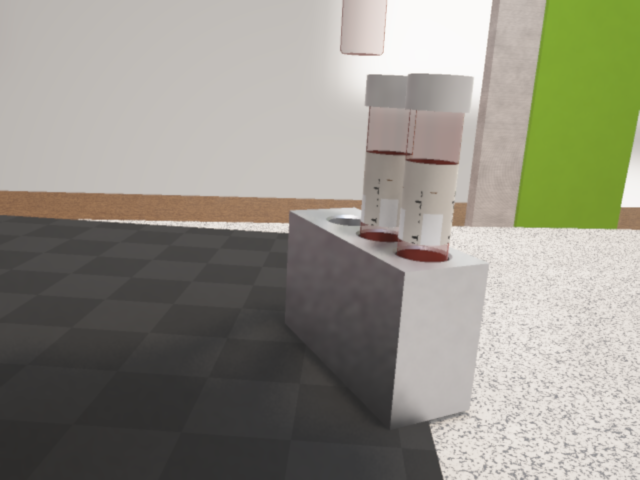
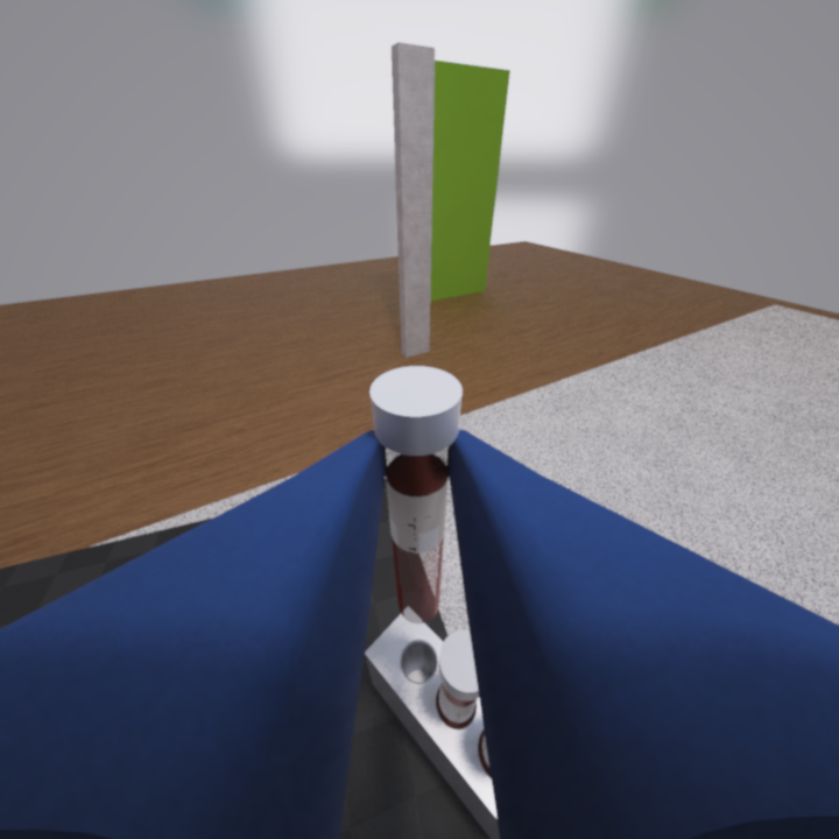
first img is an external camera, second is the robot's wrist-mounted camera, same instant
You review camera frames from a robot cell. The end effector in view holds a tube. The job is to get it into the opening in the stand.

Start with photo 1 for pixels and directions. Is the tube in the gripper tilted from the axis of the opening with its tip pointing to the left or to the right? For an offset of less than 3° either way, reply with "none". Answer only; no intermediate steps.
none
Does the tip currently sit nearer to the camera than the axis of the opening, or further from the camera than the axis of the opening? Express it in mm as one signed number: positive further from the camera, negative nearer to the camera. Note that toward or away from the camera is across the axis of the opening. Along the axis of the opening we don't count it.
0.0
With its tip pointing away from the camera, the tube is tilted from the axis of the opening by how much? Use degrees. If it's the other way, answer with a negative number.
0
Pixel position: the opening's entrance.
(350, 220)
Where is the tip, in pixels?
(361, 54)
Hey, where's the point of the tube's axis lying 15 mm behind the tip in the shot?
(364, 12)
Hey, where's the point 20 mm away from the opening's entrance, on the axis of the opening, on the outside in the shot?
(353, 172)
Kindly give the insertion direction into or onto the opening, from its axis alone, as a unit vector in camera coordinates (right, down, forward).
[-0.06, 0.97, 0.24]
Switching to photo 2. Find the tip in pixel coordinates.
(418, 602)
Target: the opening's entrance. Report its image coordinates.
(418, 660)
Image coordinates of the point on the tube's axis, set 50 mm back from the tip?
(417, 530)
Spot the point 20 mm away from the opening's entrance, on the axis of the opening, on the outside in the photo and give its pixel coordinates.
(418, 645)
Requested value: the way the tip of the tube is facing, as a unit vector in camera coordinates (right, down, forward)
[0.00, 0.79, 0.61]
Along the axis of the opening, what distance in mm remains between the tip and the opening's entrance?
65.8 mm
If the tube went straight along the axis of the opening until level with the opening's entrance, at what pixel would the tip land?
(419, 660)
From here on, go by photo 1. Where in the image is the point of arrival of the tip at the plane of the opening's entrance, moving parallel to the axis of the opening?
(350, 220)
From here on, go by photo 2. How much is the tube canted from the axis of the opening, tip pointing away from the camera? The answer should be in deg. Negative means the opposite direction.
0
